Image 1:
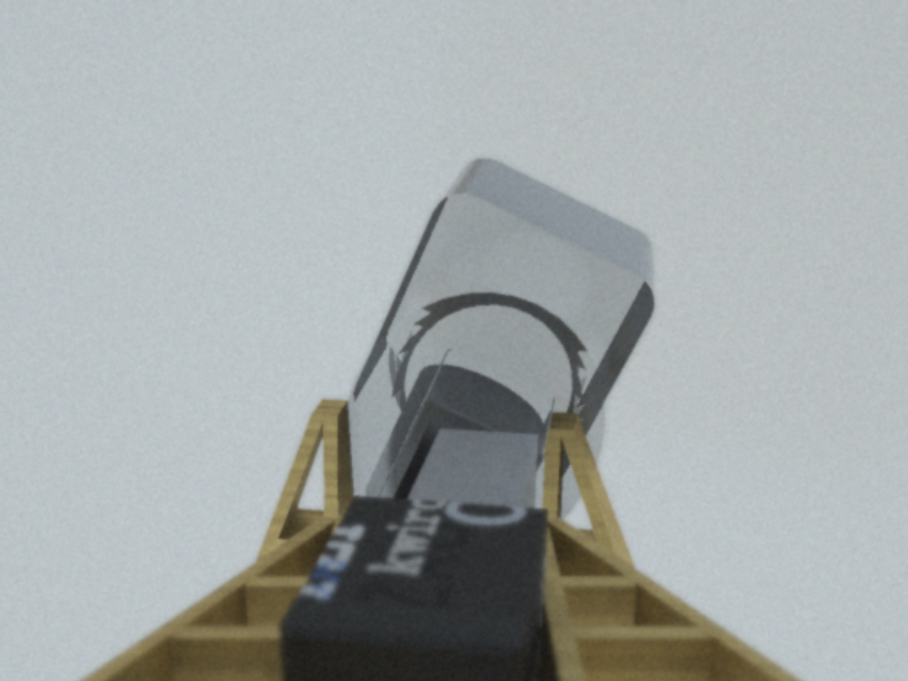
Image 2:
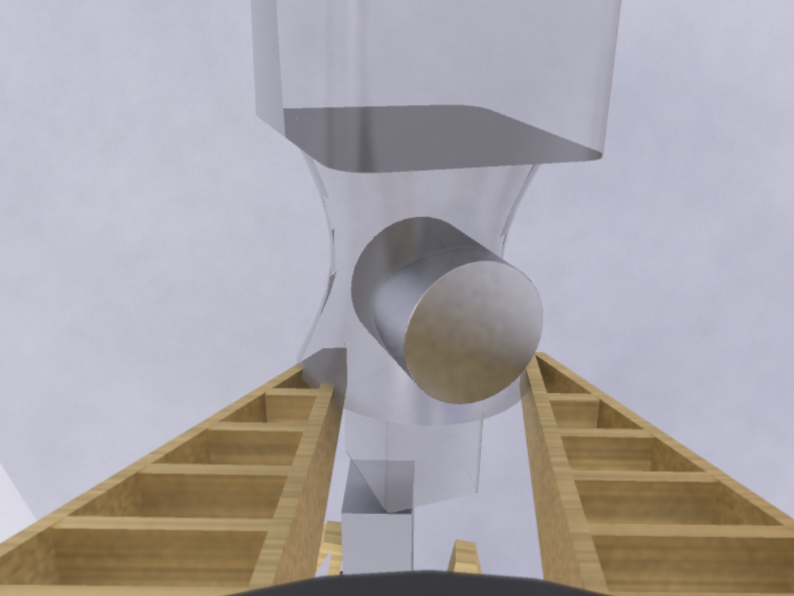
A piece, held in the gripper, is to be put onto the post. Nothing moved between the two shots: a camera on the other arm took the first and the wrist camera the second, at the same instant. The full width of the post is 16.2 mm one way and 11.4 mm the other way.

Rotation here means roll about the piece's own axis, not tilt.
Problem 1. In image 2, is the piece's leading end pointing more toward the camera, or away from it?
away

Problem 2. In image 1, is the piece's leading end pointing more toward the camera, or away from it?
toward

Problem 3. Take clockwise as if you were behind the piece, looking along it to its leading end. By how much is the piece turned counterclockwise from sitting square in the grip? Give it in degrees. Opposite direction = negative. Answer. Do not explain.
24.2
